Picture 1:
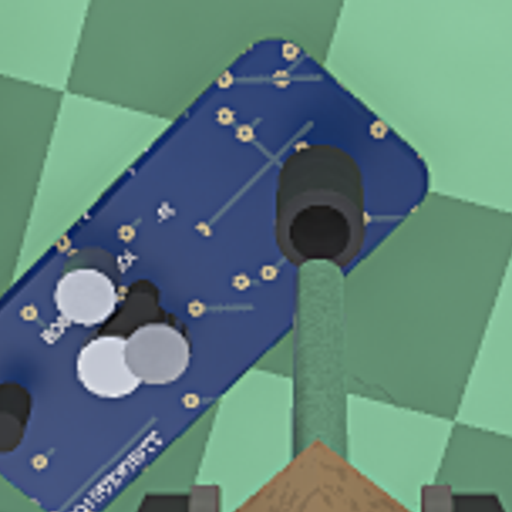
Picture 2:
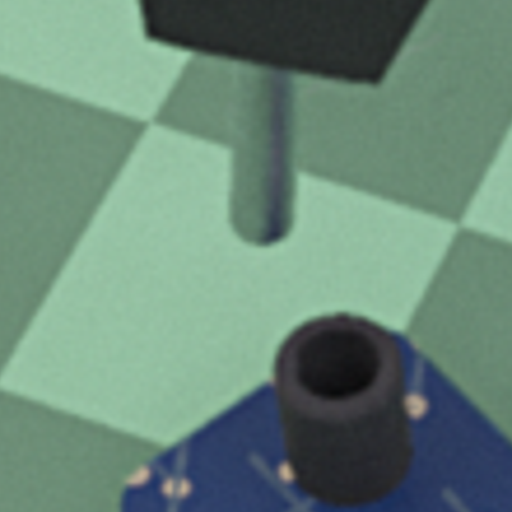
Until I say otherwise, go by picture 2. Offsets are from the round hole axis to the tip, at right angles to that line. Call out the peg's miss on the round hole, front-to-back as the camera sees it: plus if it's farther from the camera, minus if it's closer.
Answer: +1 mm
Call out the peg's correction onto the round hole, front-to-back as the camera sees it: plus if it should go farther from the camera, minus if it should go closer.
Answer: -1 mm
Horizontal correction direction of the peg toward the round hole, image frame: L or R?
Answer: R
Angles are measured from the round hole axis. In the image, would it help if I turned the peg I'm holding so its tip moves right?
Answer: Yes
